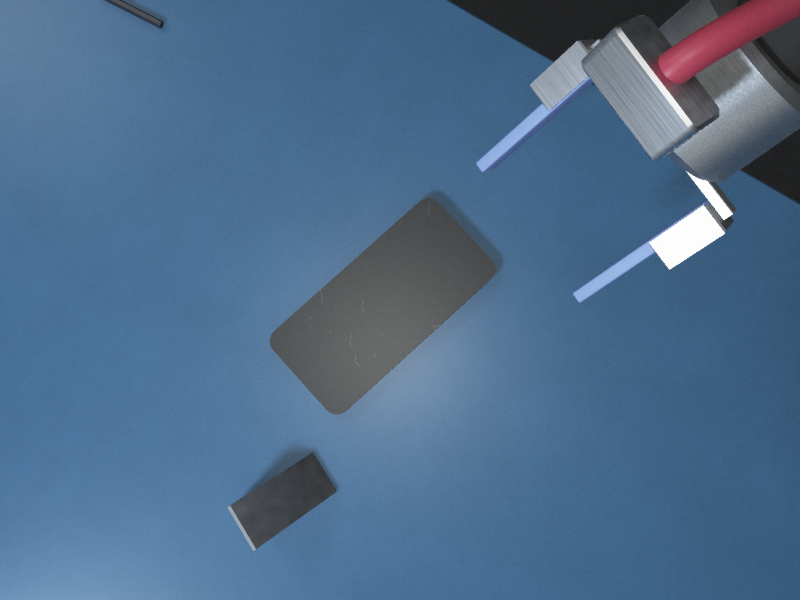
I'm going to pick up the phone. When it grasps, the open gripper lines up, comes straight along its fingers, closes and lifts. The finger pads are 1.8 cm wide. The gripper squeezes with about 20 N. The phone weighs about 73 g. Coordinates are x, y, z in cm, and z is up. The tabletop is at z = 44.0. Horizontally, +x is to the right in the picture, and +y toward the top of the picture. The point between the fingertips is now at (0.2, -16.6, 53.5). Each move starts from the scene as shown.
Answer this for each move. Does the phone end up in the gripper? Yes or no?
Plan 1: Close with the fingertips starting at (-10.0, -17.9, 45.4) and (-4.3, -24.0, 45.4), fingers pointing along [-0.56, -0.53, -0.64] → No
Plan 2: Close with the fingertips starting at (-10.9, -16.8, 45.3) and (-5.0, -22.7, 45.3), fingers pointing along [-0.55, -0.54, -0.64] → Yes
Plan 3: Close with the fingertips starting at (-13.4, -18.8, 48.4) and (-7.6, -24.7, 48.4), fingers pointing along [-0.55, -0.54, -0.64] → No
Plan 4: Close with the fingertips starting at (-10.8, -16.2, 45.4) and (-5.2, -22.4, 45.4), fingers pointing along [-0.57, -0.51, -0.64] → No
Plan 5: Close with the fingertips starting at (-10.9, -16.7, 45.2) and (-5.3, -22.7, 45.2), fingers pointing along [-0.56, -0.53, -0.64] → Yes
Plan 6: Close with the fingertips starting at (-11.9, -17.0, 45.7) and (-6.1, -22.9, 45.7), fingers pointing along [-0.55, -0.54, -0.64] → No
